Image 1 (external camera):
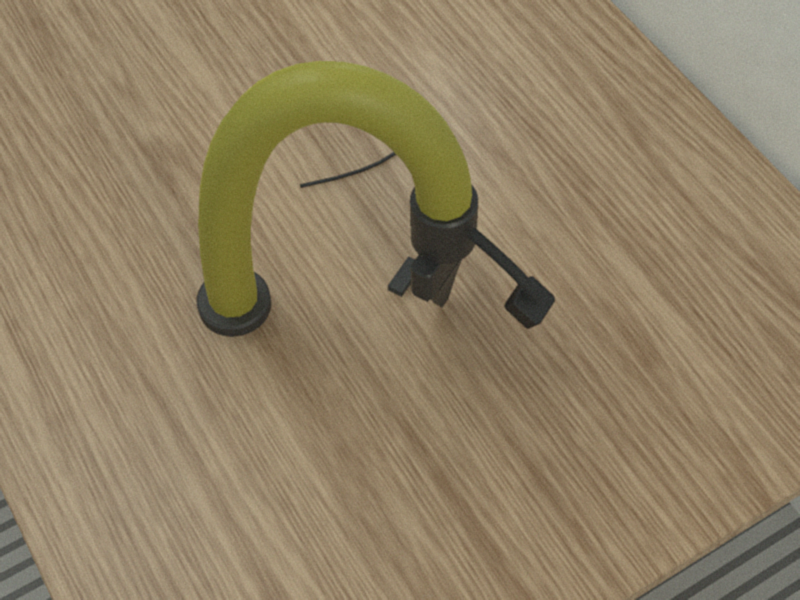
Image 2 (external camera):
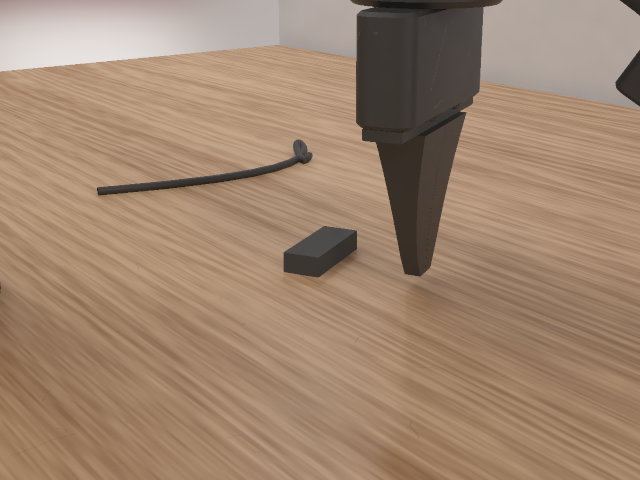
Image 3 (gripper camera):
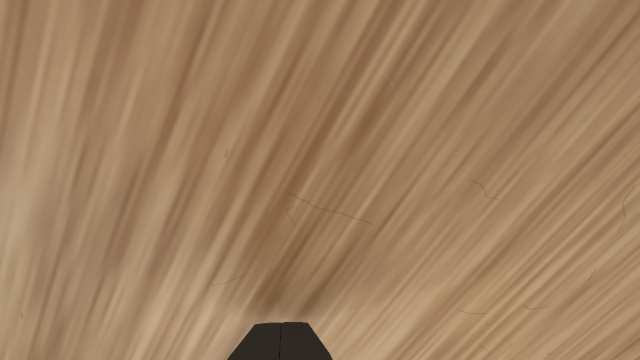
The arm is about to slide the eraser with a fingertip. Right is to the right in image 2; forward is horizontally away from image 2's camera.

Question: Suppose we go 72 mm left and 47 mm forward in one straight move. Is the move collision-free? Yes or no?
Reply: No
